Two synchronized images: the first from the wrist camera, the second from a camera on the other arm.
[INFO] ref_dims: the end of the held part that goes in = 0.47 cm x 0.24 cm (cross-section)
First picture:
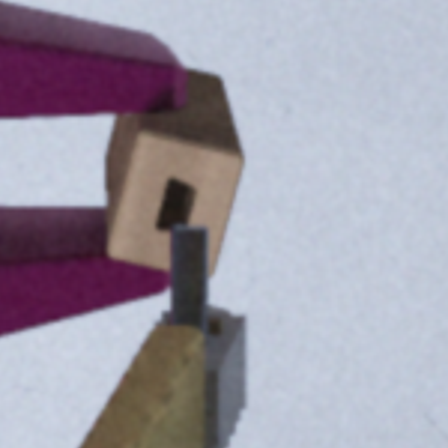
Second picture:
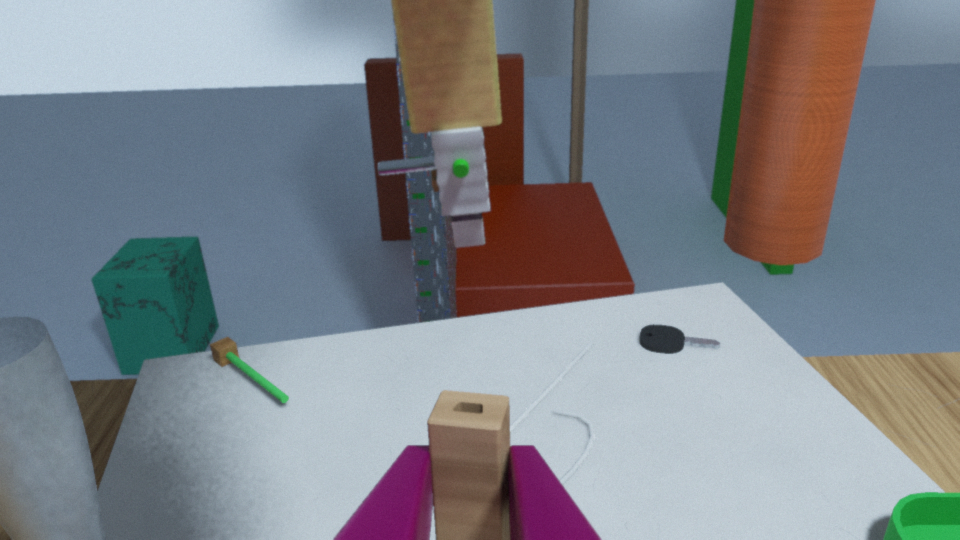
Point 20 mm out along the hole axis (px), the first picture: (187, 277)
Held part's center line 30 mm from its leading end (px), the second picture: (448, 56)
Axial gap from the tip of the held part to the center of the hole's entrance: 29.7 mm
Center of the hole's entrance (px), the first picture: (176, 206)
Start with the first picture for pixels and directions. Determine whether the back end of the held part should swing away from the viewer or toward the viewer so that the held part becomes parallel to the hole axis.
Away
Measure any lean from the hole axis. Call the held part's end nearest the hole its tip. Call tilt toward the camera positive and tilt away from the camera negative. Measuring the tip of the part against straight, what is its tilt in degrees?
-5.7°
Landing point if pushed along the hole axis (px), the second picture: (476, 401)
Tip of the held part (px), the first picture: (217, 332)
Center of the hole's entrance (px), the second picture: (469, 407)
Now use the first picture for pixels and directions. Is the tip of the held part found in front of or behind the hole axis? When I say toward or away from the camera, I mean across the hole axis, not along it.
Behind
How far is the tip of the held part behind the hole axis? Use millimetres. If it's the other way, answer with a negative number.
1.6
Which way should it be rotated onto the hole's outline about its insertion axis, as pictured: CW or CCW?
CW
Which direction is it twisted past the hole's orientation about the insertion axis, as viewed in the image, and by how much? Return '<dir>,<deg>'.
counterclockwise,14.3
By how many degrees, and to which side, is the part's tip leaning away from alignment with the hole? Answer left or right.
11.2 degrees, right
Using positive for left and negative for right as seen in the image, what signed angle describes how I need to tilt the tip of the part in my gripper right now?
11.2°
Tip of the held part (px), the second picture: (469, 242)
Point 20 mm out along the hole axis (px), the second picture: (464, 302)
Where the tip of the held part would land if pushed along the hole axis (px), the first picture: (196, 219)
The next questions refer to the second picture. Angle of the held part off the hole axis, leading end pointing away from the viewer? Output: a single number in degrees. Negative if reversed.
12.0
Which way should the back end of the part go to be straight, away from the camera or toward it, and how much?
Away from the camera, 12.0 degrees.
